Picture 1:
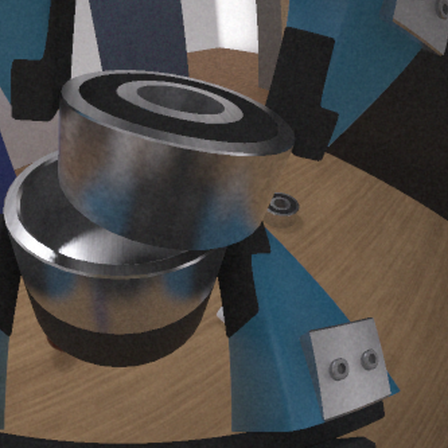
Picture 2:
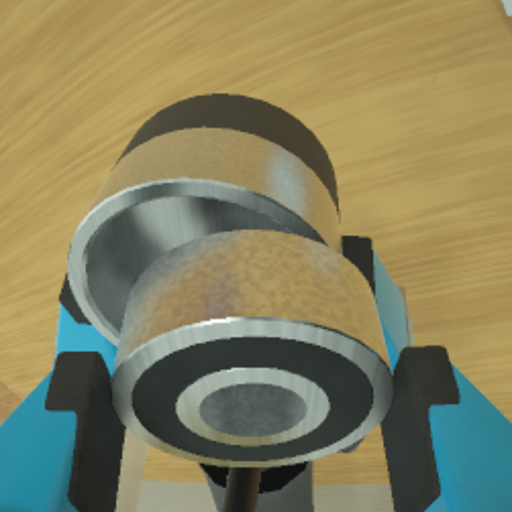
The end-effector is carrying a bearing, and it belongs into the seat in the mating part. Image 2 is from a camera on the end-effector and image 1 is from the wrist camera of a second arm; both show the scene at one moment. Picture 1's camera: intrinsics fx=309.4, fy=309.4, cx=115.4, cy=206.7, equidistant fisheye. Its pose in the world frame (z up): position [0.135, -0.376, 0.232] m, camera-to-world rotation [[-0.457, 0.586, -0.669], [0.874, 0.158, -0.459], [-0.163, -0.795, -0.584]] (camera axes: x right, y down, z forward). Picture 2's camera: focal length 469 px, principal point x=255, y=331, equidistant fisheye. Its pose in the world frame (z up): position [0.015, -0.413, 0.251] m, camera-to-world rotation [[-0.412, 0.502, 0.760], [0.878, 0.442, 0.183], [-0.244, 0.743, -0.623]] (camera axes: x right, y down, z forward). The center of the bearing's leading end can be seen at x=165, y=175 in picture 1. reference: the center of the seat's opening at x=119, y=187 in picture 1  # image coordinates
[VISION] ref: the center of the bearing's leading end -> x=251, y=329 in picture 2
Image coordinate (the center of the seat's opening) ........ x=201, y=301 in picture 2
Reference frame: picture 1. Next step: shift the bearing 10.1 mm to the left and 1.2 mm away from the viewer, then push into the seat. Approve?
No. Swing the bearing's back end 6 deg to the left, pivoting on its leading end. Then make that move, and guide it straight in.
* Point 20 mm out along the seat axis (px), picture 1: x=120, y=104
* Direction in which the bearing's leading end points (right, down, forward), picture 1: [-0.10, 0.79, 0.60]
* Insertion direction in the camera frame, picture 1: [0.00, 0.80, 0.60]
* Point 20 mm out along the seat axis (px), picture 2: x=182, y=389
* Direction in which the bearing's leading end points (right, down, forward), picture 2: [-0.02, -0.77, 0.64]
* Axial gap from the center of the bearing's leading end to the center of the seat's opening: 4.6 mm
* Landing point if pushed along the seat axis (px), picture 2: x=253, y=310
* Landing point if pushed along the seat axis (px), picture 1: x=163, y=192
